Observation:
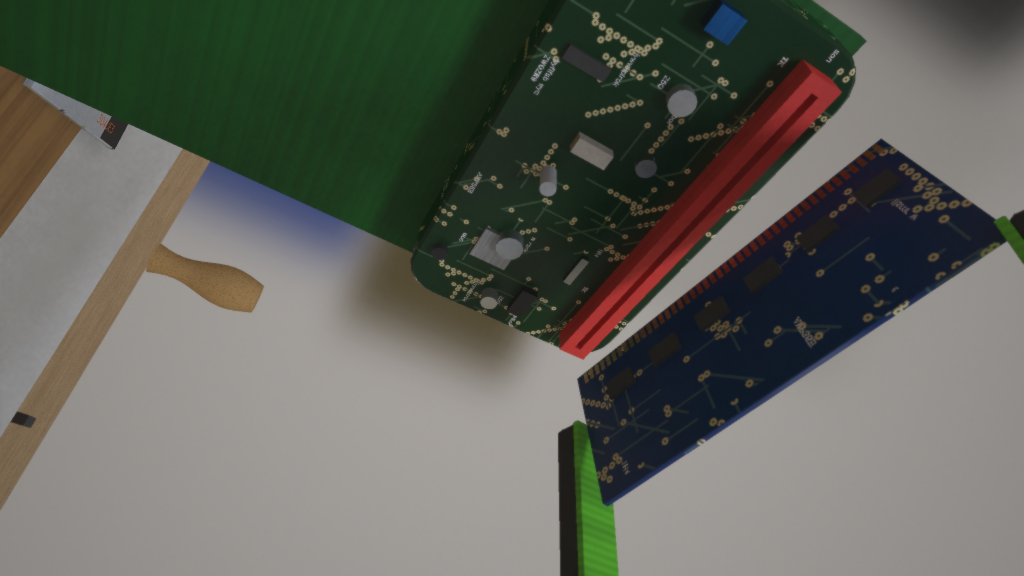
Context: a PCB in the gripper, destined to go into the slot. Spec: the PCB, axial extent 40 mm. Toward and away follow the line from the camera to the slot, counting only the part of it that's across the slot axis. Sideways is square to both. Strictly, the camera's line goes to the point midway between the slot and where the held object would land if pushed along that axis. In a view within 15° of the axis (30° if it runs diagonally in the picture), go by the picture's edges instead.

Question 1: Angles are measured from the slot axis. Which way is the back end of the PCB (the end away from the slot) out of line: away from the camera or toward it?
Toward it
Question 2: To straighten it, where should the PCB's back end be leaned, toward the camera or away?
It should be leaned away from the camera.
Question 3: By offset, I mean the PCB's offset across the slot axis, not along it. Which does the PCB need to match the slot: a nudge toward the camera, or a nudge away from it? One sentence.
It needs a nudge toward the camera.
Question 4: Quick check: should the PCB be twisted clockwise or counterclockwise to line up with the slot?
counterclockwise
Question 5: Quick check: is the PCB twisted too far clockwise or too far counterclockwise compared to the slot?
clockwise
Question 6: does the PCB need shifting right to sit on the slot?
no
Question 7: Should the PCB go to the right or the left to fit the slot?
It should go to the left.
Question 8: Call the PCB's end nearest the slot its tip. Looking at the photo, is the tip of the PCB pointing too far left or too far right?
It's pointing too far left.
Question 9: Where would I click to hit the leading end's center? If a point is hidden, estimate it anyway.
(713, 273)
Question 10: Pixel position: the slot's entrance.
(675, 243)
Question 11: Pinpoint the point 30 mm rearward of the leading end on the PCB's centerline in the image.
(760, 355)
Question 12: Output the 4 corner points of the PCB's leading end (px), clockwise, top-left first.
(583, 373), (871, 145), (874, 150), (587, 376)
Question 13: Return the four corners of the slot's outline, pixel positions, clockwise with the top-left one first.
(804, 100), (811, 105), (583, 345), (578, 343)
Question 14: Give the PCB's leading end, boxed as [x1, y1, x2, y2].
[583, 145, 874, 376]
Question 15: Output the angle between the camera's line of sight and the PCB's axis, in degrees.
40 deg
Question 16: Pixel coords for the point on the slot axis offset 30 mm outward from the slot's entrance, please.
(694, 327)
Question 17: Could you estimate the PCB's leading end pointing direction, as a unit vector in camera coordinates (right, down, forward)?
[-0.07, -0.57, 0.82]
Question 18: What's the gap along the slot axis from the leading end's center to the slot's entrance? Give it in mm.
9.0 mm
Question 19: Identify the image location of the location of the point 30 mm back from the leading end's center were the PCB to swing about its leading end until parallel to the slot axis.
(739, 366)
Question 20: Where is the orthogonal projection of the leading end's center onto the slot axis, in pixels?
(680, 266)
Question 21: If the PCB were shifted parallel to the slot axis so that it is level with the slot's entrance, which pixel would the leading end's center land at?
(706, 250)
